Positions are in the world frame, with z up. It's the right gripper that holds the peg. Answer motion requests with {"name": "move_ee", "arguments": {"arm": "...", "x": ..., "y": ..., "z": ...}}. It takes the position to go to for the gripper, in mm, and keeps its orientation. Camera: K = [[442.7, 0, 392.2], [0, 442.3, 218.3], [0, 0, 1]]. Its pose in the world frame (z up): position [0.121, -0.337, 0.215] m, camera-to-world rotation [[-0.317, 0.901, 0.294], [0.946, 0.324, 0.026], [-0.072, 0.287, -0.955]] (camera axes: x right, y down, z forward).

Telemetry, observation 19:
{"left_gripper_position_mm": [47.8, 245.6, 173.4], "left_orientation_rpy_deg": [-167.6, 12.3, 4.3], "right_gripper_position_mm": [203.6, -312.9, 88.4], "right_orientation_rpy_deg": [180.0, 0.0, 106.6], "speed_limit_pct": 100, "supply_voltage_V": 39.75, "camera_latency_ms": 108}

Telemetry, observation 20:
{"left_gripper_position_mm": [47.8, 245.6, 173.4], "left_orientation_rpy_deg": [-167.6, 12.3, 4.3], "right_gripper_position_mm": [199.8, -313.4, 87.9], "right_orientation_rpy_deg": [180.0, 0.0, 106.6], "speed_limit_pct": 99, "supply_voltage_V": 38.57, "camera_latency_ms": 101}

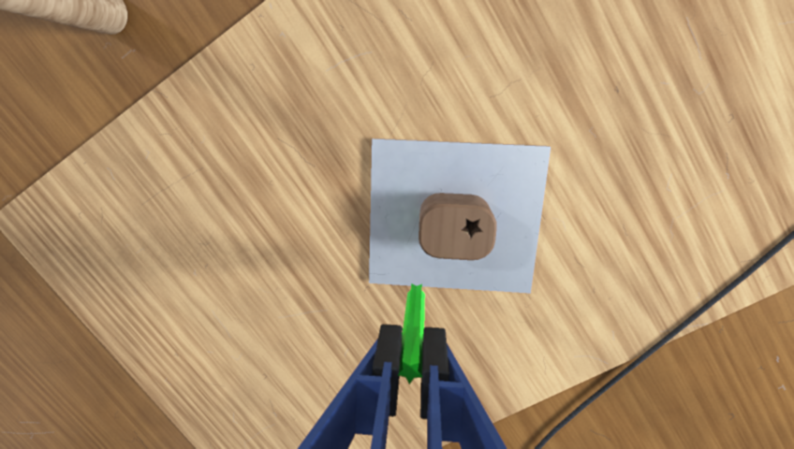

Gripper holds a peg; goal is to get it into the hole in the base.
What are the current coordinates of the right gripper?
[199.8, -313.4, 87.9]

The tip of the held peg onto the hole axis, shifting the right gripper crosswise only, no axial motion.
{"name": "move_ee", "arguments": {"arm": "right", "x": 168.7, "y": -298.6, "z": 87.9}}
